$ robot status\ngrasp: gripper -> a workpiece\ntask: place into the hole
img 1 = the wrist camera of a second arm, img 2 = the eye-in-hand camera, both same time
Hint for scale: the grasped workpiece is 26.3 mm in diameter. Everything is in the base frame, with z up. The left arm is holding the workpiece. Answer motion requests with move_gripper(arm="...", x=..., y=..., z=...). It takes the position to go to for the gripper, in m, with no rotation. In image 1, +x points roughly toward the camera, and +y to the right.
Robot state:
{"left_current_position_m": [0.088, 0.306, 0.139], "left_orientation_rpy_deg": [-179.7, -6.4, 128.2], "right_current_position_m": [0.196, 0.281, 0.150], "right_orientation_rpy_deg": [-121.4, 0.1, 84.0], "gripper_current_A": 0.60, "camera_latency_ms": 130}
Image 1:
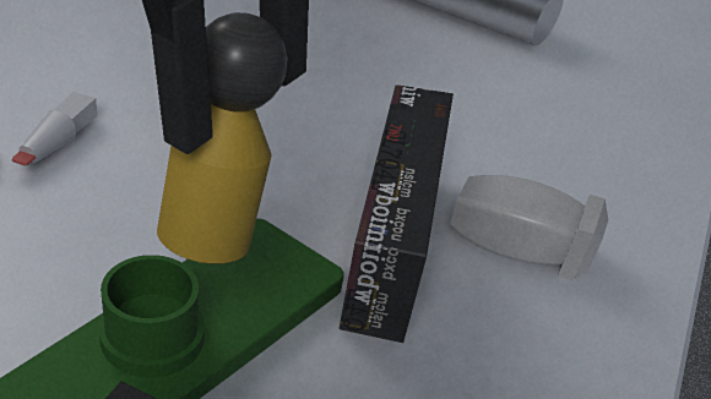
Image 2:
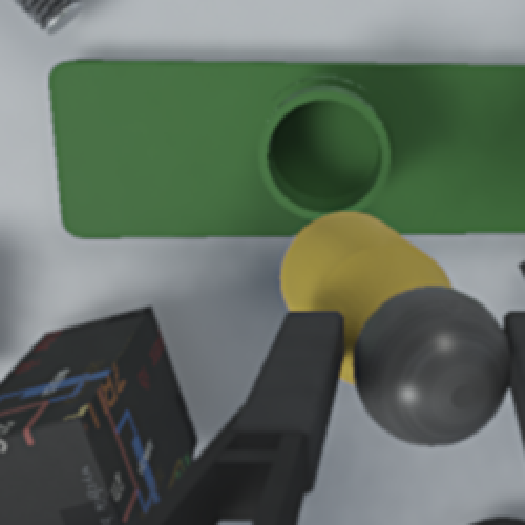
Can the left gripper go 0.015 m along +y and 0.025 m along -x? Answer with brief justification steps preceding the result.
Now at [0.088, 0.306, 0.139]
Move by [-0.025, 0.015, 0.000]
x: 0.088 - 0.025 = 0.063
y: 0.306 + 0.015 = 0.321
z: 0.139 + 0.000 = 0.139
Answer: move_gripper(arm="left", x=0.063, y=0.321, z=0.139)
